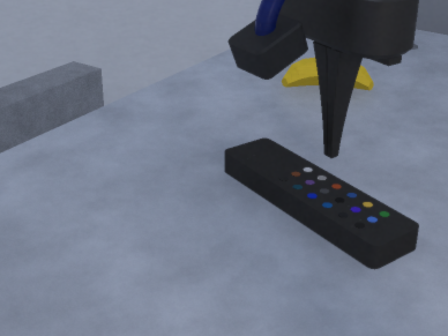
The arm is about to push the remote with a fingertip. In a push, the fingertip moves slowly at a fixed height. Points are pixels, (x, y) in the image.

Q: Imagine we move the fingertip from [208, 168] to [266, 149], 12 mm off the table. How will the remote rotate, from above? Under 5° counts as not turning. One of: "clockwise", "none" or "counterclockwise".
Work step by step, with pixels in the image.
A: In the image, it goes mostly right.
The center of mass is at [312, 195].
The push's line passes above the center of mass.
Pushing right, above the center of mass, turns it clockwise.
Answer: clockwise
